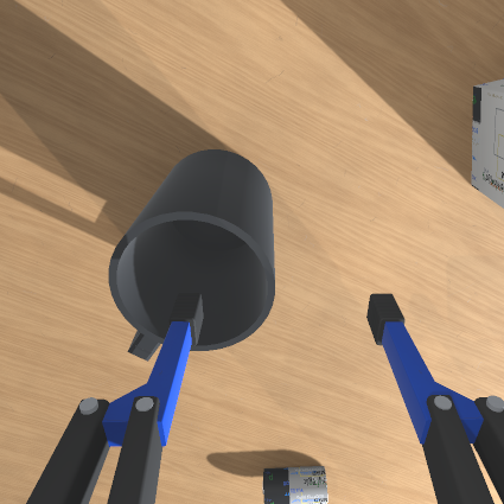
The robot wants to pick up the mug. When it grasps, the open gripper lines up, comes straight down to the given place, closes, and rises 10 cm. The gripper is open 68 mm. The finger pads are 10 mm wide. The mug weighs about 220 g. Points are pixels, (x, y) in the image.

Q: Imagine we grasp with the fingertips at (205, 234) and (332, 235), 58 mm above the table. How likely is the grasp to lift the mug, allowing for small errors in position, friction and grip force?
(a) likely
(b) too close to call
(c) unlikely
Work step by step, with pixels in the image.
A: Way in: clear.
The fingers overlap it by 45 mm from their tips.
Width at the pads: 4 mm
Once gripped, the pads press on it head-on.
Weight: about 220 g
Center of mass: (203, 241), 39 mm horizontally from the middle of where it's gripped
The pads can hold that.
Answer: a
